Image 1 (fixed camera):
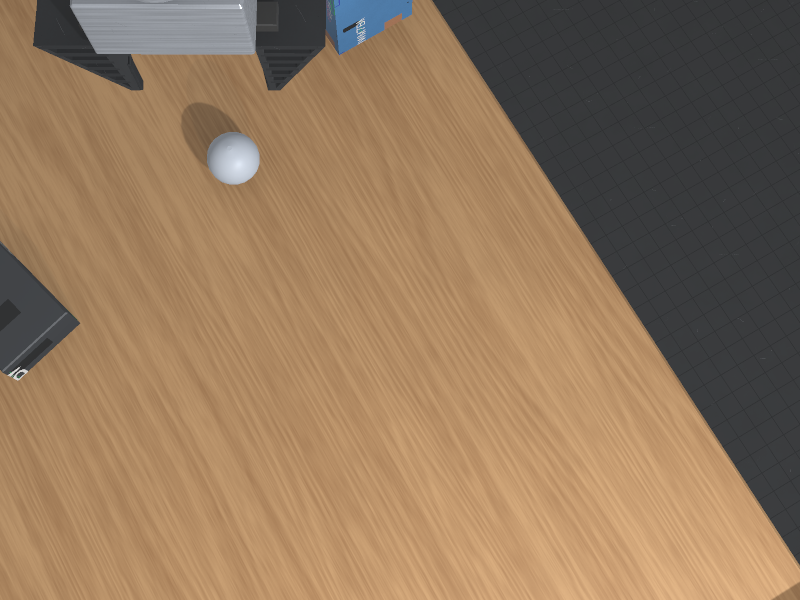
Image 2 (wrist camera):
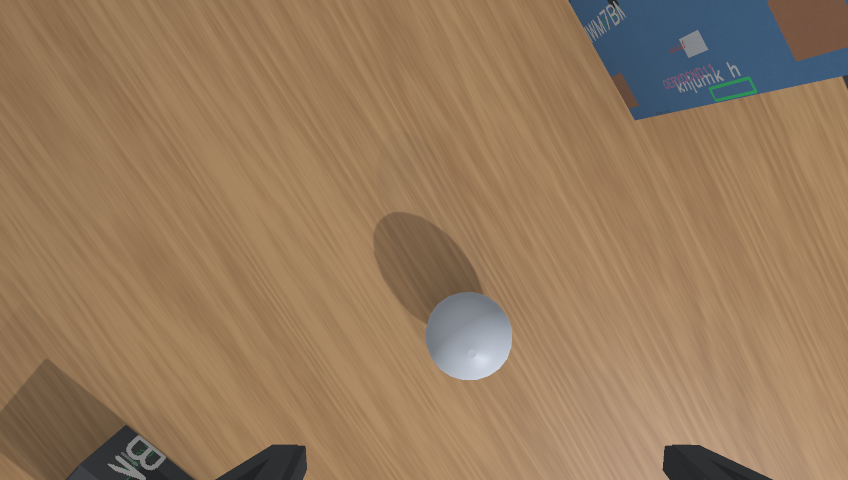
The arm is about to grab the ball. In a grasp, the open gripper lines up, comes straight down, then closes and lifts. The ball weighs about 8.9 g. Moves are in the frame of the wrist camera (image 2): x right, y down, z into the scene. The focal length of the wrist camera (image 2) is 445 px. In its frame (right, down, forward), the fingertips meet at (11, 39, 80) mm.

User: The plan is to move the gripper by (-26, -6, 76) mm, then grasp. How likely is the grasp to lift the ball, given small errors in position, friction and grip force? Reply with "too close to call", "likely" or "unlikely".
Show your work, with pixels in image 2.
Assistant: Open fingertips: (289, 335) and (471, 334)
Their height above the table: 17 mm
Way in: a finger hits the ball at (476, 351).
Answer: unlikely
